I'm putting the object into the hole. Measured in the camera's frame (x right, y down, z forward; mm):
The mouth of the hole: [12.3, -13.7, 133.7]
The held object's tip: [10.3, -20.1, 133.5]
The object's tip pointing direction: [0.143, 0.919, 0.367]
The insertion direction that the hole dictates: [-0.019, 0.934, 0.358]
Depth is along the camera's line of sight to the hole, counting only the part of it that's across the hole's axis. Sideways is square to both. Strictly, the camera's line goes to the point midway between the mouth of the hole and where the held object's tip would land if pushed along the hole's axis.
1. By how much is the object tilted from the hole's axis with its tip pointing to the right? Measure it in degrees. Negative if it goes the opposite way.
9
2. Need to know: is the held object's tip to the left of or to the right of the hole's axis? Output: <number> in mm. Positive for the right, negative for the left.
-2.3
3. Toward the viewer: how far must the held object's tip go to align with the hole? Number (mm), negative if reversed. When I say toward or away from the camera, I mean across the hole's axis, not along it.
1.9
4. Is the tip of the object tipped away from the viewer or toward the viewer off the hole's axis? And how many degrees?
away, 2°
